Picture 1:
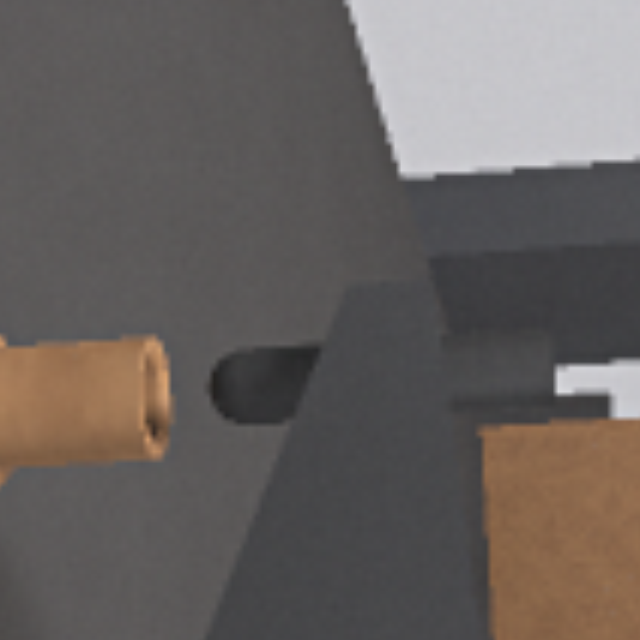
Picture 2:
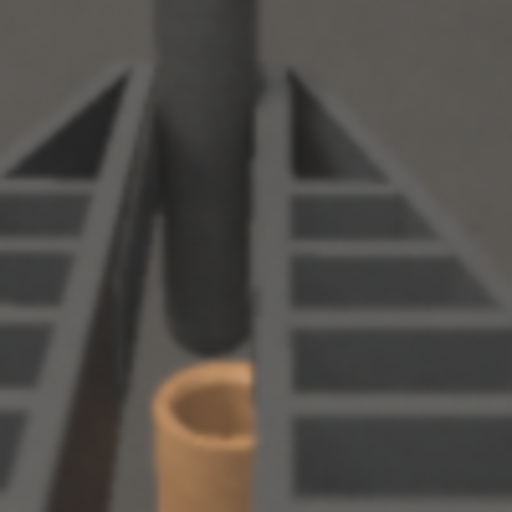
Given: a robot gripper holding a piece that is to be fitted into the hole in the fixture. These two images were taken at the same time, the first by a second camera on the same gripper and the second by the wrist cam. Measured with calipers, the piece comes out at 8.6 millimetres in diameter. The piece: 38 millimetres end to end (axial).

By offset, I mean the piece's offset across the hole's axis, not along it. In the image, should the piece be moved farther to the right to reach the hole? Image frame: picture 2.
Yes

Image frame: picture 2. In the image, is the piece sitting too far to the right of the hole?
No

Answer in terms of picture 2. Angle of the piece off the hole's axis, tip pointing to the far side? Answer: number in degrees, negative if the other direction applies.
0.0

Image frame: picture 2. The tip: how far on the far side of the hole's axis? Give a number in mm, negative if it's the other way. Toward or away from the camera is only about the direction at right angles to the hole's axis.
-1

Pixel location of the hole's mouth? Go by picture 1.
(155, 398)

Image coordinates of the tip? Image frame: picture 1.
(210, 389)

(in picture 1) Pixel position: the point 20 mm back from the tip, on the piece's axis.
(387, 377)

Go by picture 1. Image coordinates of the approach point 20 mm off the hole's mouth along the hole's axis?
(330, 386)

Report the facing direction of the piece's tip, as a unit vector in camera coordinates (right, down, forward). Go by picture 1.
[-1.00, 0.07, 0.07]

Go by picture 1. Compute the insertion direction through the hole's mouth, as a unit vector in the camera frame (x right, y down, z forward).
[-1.00, 0.07, 0.07]

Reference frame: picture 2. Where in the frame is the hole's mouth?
(227, 404)

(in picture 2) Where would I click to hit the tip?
(211, 349)

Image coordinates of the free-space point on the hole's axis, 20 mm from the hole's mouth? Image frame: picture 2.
(225, 218)

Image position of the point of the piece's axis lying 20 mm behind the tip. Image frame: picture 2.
(208, 154)

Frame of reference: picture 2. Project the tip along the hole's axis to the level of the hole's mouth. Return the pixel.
(213, 408)

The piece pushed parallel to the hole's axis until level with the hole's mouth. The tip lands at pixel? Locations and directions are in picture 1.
(151, 393)

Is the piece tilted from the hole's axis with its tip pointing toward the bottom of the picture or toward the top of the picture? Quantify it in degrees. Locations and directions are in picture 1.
0.0 degrees

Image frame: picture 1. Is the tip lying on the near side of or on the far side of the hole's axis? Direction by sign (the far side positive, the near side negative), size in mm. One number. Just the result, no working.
-1

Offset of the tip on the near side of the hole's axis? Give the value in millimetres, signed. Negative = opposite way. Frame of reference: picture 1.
1
